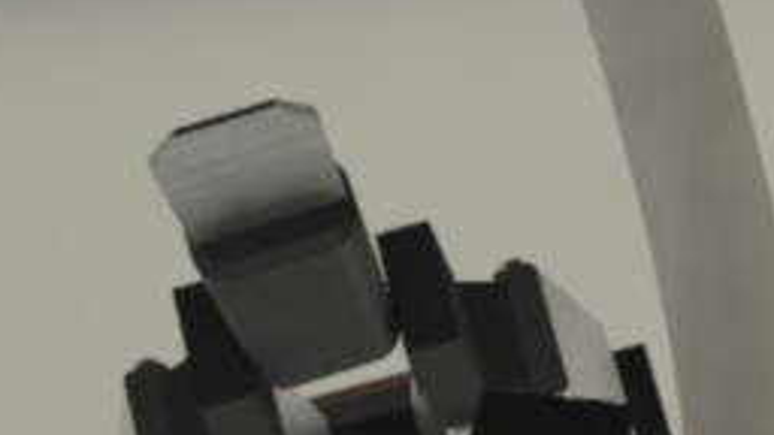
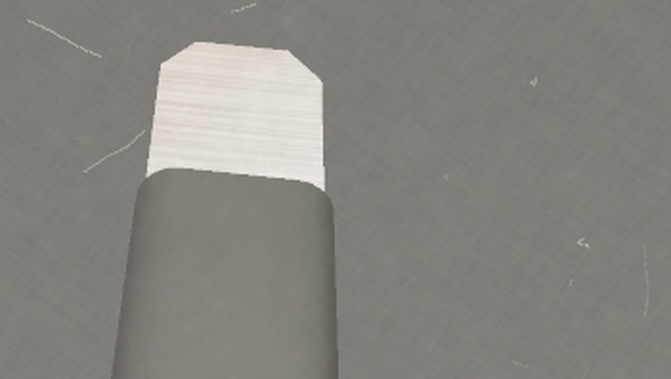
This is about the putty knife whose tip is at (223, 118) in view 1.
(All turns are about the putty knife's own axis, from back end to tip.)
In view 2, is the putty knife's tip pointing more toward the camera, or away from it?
Away
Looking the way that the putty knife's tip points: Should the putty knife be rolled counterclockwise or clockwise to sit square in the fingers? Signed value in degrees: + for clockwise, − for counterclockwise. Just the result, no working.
-2
